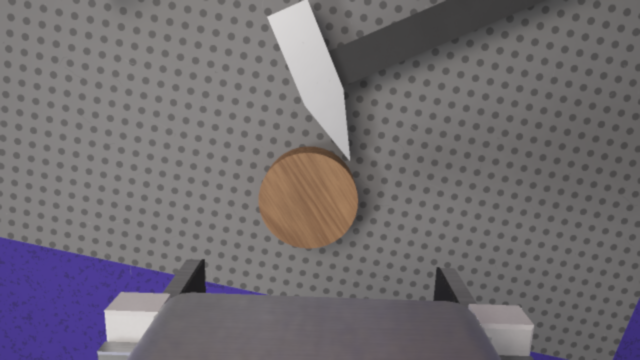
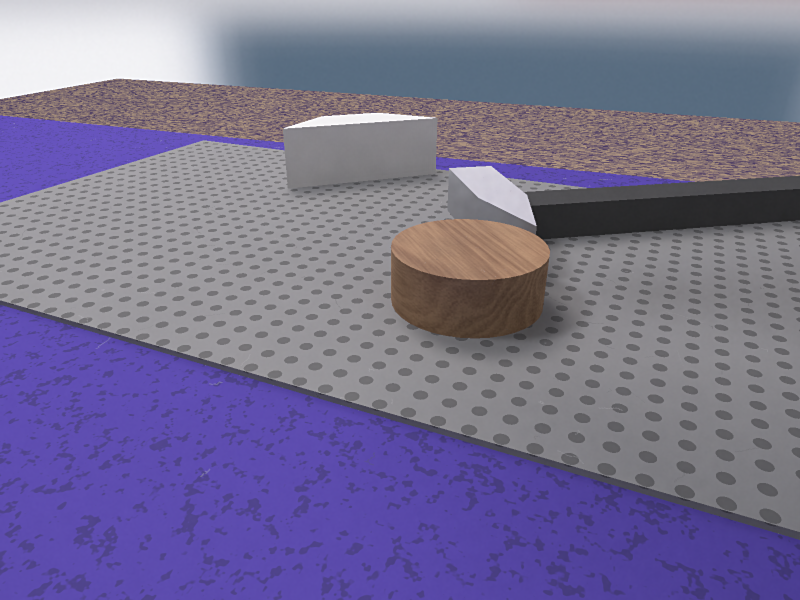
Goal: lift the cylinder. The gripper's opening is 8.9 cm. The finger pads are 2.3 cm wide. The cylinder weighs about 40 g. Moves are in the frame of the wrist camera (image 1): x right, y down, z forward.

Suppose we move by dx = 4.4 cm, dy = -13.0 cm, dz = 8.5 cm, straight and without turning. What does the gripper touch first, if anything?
The hammer

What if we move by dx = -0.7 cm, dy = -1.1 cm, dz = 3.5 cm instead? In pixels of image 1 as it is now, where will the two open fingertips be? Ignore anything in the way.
(209, 244) and (401, 251)

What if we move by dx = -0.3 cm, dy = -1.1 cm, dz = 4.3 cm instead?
(221, 243) and (405, 249)
